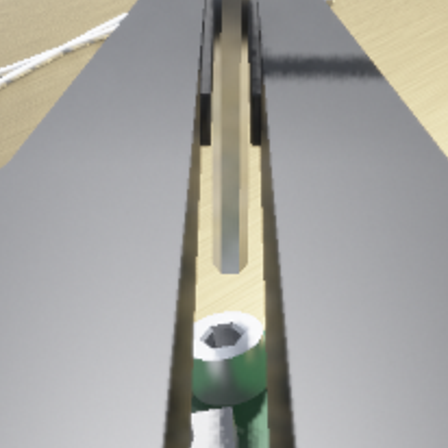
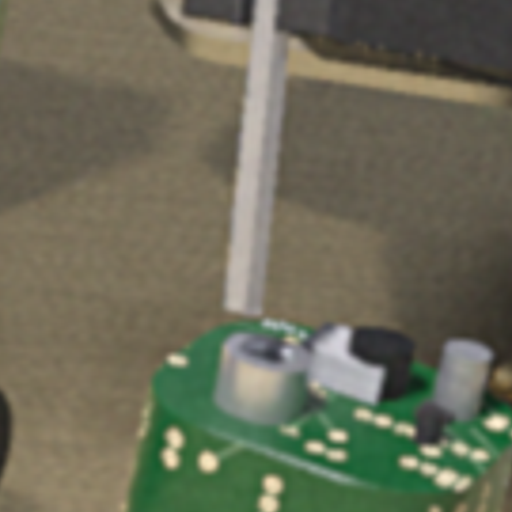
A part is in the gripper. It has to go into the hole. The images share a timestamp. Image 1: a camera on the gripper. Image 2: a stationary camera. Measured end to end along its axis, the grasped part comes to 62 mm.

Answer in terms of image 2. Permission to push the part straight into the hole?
Not yet. Tilt the part's upper end 6 deg right and 12 deg toward the camera, pivoting on its lower end. Roll it 4 deg counterclockwise, as seen from its upper end. Shift the part 3.7 mm right and 4.3 mm away from the camera. Then guide it straight in.
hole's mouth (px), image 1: (222, 335)
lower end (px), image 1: (230, 265)
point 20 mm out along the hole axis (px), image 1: (191, 182)
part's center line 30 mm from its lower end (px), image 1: (231, 44)
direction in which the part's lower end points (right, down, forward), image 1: [0.00, 0.92, 0.40]
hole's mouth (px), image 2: (269, 352)
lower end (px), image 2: (242, 310)
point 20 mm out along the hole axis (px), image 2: (307, 179)
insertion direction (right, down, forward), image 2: [-0.18, 0.89, 0.42]
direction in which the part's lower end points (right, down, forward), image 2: [-0.09, 0.97, 0.23]
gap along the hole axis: 5.8 mm
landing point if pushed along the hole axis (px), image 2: (231, 360)
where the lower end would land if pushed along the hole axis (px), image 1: (238, 307)

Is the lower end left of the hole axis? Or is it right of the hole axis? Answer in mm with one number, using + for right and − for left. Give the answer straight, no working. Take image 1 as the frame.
2.5
